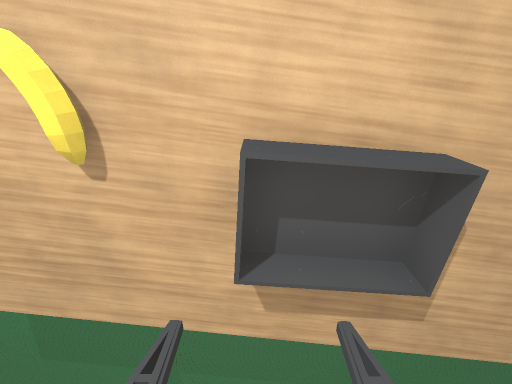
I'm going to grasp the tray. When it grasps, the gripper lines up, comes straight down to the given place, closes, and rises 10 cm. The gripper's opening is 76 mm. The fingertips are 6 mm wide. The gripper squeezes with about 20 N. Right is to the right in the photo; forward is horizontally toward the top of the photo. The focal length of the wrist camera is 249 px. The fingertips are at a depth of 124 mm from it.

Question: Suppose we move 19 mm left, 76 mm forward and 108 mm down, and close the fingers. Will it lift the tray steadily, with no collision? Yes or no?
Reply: No

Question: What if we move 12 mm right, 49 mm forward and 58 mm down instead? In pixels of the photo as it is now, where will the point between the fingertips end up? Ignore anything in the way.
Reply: [278, 189]
